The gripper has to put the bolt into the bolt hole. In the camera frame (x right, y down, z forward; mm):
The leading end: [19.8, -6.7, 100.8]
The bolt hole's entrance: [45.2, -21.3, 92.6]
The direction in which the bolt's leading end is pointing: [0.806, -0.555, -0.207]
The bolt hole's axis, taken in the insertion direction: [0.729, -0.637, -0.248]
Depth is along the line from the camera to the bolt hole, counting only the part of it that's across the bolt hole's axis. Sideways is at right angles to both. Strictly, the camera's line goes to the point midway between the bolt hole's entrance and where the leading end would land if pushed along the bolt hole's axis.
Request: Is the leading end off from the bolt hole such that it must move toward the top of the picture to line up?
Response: no
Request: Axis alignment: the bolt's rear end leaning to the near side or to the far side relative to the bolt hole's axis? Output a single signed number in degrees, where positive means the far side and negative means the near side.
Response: -3.0
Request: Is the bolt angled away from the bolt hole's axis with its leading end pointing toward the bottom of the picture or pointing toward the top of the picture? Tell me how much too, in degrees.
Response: down, 6.1°
